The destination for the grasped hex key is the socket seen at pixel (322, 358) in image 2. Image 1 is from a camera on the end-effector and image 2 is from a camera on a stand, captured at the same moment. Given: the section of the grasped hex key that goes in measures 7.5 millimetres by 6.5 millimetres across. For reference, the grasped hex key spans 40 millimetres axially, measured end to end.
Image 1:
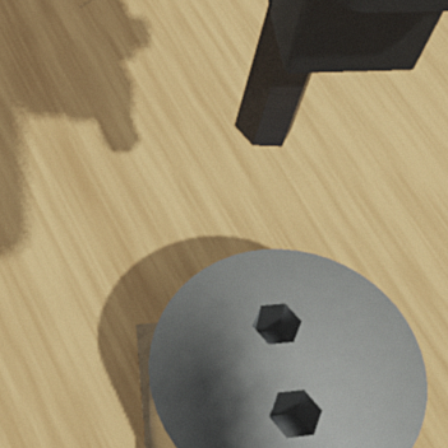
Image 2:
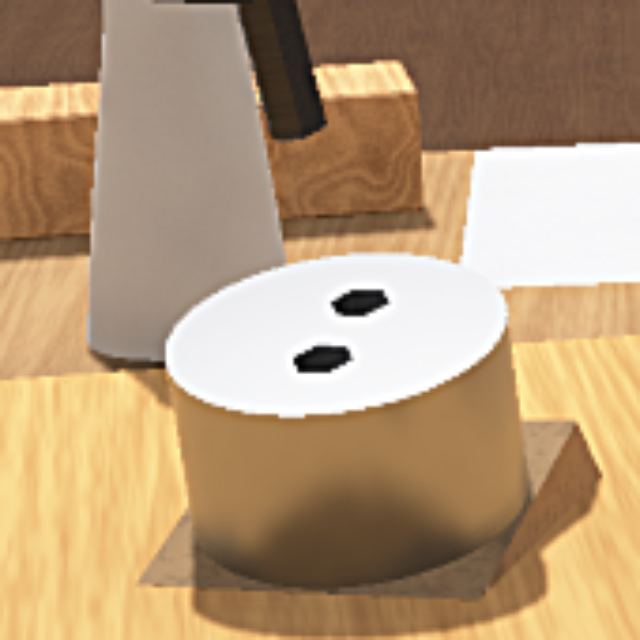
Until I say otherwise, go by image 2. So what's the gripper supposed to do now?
Tilt the grasped hex key's back end 6° right and 3° to the near side, pivoting on its leading end. Shift the grasped hex key 1.2 mm left and 10.2 mm to the far side. Then slide it straight in.

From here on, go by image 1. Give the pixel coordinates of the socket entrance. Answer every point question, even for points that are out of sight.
[277, 323]

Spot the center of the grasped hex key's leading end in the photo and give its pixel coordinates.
[262, 129]

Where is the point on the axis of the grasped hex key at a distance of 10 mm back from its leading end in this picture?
[281, 69]

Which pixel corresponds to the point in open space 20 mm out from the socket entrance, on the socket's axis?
[296, 251]

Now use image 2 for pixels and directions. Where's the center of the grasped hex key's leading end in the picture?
[298, 130]

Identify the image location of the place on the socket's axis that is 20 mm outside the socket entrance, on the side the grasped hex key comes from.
[300, 210]

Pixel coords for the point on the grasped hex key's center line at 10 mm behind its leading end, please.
[278, 51]

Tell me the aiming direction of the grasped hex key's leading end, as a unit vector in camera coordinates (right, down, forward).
[0.20, 0.91, 0.35]

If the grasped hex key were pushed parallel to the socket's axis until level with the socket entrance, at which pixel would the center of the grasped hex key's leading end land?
[338, 395]

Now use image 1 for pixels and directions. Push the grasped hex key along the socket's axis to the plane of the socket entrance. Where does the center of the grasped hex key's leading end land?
[237, 277]

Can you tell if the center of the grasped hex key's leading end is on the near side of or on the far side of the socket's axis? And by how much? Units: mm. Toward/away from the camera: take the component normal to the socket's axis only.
6.7 mm to the far side

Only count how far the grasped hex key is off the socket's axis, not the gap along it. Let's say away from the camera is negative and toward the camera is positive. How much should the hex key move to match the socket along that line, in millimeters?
+6.7 mm
